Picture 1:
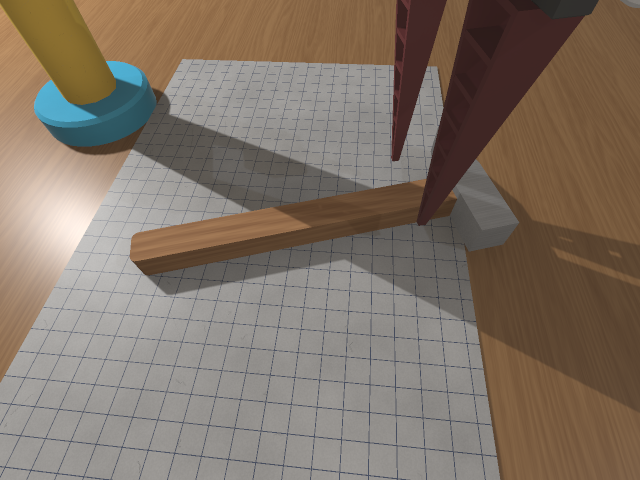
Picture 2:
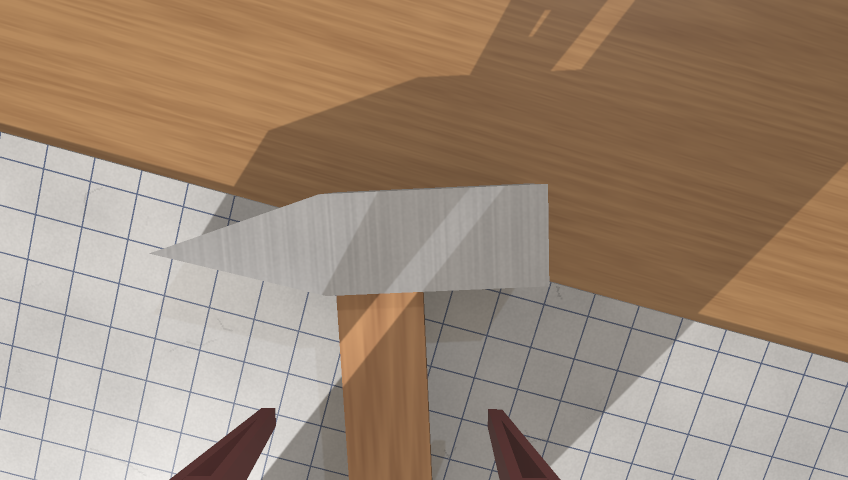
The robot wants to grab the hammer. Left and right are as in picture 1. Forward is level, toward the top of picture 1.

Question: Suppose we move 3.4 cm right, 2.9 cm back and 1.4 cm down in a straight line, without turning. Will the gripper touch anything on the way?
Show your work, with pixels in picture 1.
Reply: Path of the gripper's tip: [407, 189] to [465, 238]
Height above the table: 2.3 cm to 0.9 cm
After 2.1 cm, a finger hits the hammer at [423, 179].
Answer: Yes.
